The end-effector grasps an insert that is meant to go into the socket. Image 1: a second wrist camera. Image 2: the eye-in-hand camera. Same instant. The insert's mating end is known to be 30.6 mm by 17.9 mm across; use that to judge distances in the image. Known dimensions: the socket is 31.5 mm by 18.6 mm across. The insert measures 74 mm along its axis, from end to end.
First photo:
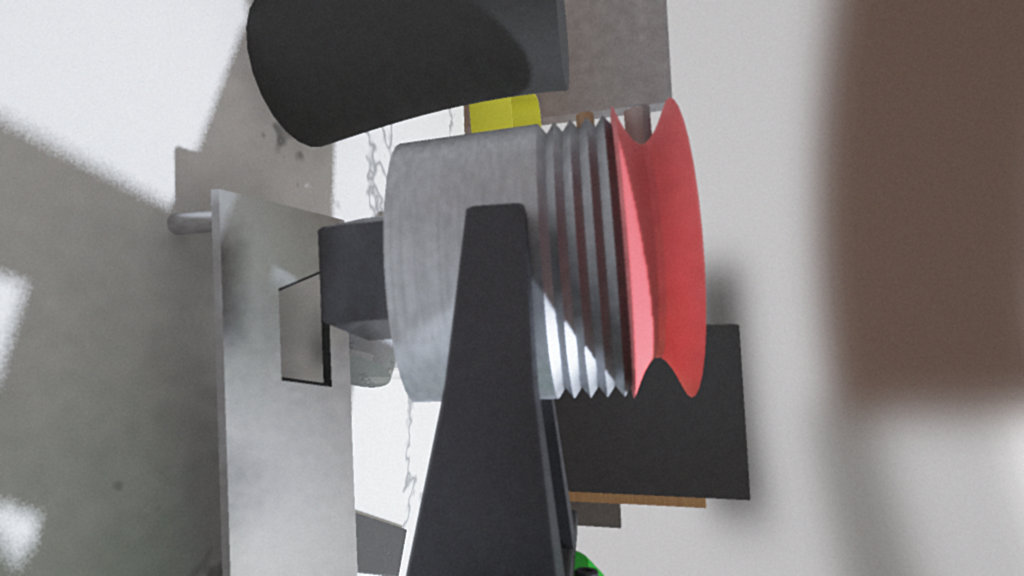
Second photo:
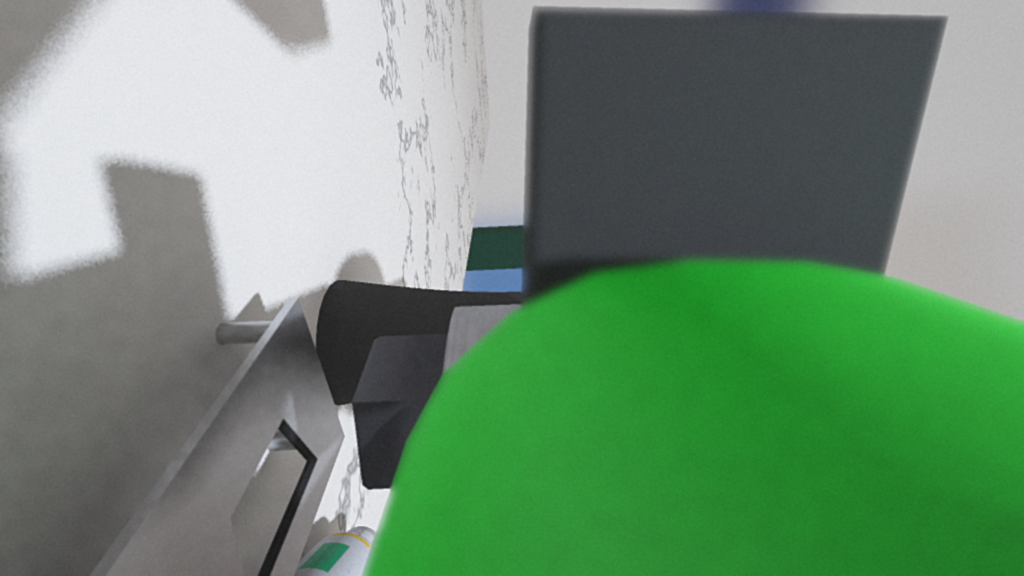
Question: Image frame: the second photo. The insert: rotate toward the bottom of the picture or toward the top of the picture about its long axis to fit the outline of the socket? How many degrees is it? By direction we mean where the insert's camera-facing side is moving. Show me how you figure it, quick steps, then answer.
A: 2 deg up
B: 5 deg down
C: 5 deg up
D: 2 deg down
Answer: Across its tip, its midline runs from [364, 368] to [377, 428]
Matched to the socket, that would run from [363, 369] to [377, 427]
So it's rolled about 2° toward the top of the picture
Answer: D

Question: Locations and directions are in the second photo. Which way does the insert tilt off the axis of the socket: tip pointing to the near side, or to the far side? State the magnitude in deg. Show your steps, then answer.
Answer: If it were straight, the insert would be seen about 72° from end-on
It's seen about 74° from end-on
Its back end leans 74 - 72 = 2° to the far side, so its tip points to the near side
Answer: near side, 2 deg
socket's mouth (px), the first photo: [306, 330]
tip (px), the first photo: [341, 277]
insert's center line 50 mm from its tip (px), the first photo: [557, 259]
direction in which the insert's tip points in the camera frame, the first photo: [-0.98, 0.08, 0.19]
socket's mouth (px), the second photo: [276, 496]
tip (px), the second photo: [371, 399]
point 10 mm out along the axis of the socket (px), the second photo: [324, 494]
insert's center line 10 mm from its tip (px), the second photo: [418, 397]
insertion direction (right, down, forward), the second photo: [-1.00, 0.05, 0.02]
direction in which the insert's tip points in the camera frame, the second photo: [-1.00, 0.04, -0.02]
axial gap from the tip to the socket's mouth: 19.0 mm
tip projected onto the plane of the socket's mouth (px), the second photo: [282, 403]
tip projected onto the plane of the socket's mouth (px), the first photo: [270, 281]

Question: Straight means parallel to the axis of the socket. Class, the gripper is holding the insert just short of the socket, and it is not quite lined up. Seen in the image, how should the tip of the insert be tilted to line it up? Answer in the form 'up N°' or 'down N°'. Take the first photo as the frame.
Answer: up 2°

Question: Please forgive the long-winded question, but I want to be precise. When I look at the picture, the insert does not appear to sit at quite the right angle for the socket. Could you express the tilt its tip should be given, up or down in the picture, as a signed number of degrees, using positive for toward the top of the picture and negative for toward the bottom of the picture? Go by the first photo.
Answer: +2°
